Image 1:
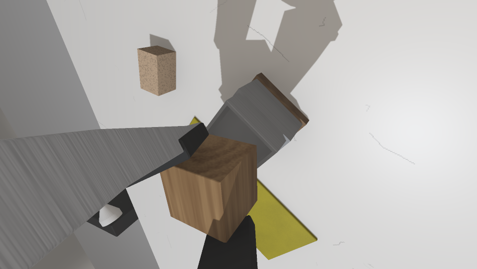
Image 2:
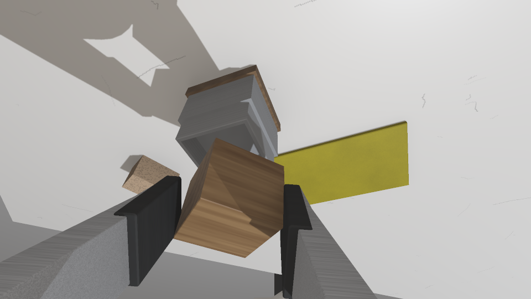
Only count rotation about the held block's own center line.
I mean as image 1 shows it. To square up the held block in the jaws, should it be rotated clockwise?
No

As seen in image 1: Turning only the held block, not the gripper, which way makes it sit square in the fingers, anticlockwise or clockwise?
Anticlockwise
